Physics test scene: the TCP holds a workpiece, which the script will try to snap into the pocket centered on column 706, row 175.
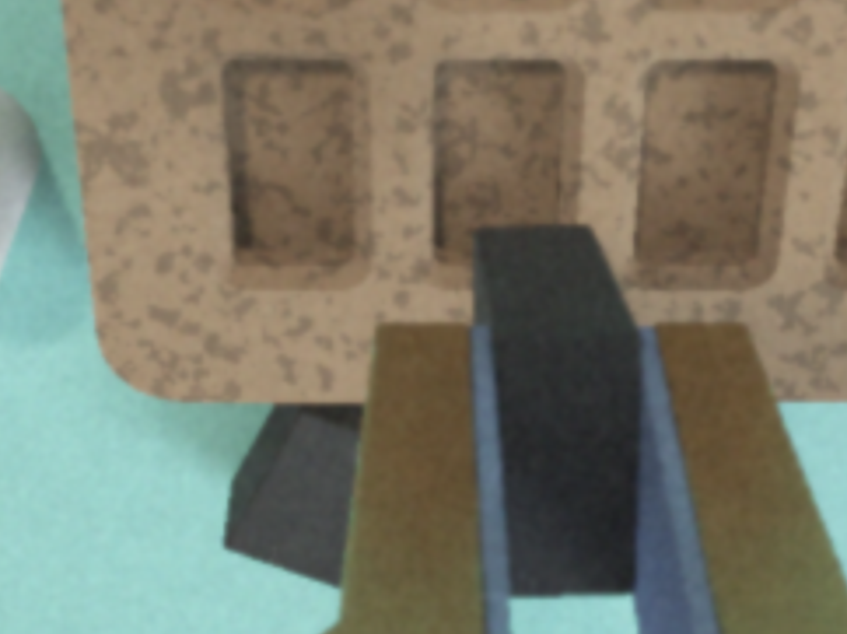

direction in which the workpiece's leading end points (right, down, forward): [-0.04, -0.20, 0.98]
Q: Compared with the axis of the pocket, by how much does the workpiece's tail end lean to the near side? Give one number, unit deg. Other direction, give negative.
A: 14
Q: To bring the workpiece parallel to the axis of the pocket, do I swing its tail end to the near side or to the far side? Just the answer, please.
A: far side
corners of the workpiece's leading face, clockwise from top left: (476, 228), (590, 226), (585, 446), (475, 448)
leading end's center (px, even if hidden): (532, 339)
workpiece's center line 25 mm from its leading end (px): (567, 462)
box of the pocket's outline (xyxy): [633, 67, 783, 275]
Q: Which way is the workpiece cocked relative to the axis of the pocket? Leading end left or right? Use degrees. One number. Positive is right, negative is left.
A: -5
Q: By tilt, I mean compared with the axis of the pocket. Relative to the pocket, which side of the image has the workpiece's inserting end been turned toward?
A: Left
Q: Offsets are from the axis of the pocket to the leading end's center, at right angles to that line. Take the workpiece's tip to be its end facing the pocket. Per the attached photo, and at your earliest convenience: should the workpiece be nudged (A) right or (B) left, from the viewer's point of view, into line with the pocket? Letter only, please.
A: A
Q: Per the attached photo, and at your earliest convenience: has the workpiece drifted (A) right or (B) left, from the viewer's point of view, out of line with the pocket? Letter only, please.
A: B
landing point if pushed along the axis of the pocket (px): (522, 248)
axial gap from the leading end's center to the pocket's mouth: 15.0 mm
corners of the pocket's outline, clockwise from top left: (649, 67), (783, 67), (759, 275), (633, 275)
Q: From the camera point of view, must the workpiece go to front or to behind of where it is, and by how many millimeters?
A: To front, 4.6 mm
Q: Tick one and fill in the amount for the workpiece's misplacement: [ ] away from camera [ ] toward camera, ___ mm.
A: Away from camera, 4.6 mm
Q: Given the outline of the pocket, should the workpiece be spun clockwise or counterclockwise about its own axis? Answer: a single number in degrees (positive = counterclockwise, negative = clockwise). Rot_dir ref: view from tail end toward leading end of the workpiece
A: 0
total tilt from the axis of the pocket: 15 degrees
